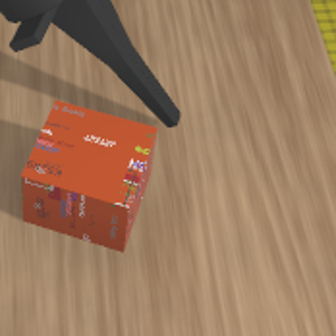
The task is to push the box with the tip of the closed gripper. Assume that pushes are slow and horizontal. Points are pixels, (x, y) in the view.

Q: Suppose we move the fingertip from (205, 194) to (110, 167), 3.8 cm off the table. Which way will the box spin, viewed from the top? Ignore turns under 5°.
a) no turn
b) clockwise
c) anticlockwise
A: a
